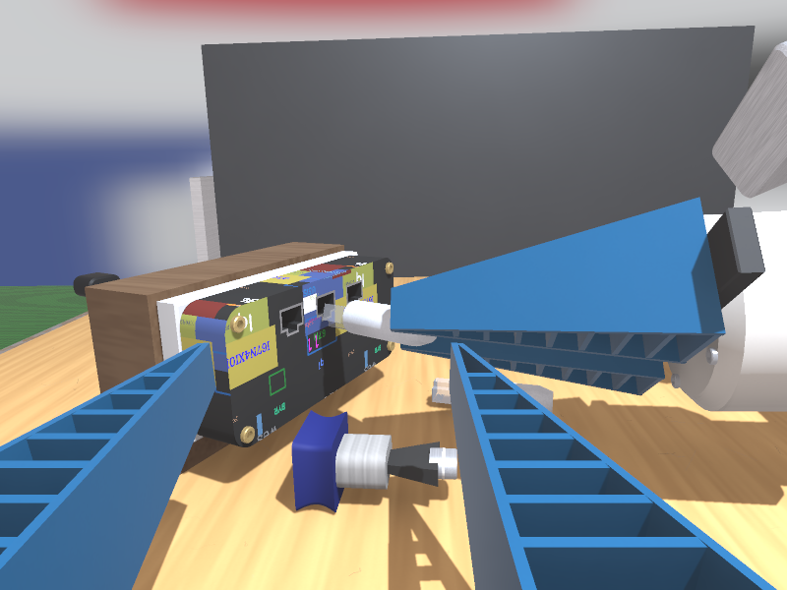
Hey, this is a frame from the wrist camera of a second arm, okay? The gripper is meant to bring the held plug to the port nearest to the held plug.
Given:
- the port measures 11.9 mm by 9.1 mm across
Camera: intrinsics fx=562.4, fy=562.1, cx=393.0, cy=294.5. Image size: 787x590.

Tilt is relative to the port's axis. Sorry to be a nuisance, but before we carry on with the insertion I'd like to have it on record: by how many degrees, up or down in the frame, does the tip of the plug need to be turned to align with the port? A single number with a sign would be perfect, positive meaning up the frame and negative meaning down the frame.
-2°

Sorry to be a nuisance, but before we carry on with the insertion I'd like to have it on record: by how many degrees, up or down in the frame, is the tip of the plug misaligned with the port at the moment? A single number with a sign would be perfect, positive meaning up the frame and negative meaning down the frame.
+2°

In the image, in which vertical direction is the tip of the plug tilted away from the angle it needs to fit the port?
Up

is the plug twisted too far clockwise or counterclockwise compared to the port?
clockwise

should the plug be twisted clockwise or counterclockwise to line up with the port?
counterclockwise

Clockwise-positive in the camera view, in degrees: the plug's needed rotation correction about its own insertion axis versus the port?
-18°

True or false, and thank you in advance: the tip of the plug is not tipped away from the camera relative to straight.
False

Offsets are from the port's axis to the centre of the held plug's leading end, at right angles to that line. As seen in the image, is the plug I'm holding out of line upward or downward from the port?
downward
